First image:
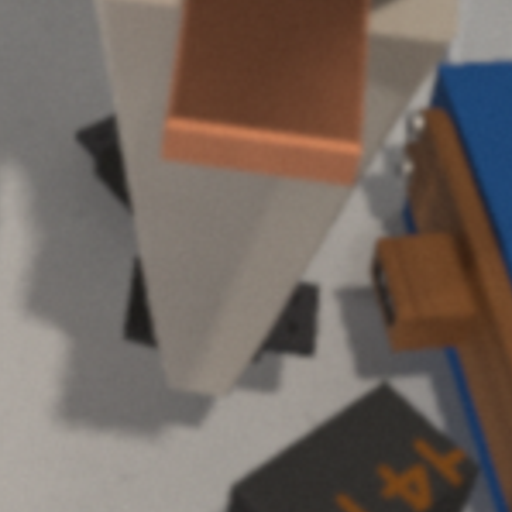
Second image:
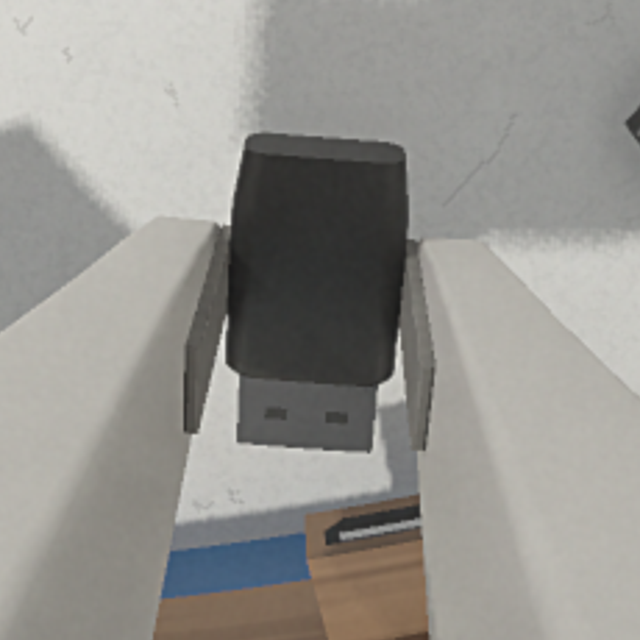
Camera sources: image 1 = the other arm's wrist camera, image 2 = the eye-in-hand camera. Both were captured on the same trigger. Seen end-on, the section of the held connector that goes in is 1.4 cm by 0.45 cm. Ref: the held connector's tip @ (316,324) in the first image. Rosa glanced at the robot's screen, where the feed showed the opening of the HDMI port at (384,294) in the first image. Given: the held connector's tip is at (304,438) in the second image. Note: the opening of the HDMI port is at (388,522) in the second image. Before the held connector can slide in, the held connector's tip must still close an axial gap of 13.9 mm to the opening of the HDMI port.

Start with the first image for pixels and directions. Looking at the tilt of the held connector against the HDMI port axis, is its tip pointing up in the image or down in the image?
down

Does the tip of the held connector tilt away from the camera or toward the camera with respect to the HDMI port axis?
toward

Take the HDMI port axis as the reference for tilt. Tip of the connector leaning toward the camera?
Yes

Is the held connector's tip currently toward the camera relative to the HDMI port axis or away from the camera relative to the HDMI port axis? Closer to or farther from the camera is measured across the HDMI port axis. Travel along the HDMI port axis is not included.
toward

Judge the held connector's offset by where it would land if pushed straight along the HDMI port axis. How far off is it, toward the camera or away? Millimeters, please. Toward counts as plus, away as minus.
+6 mm
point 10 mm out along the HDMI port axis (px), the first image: (329,298)
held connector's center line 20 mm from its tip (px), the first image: (202,307)
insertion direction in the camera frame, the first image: [0.99, -0.07, 0.10]
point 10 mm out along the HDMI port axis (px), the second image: (373,450)
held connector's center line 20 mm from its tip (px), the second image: (316,269)
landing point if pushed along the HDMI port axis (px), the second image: (329,541)
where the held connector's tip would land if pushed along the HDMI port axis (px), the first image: (394,317)

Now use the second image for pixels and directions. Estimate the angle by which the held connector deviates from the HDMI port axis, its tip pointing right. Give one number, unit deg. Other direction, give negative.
-14

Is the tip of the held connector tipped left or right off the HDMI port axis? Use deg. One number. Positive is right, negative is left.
-14
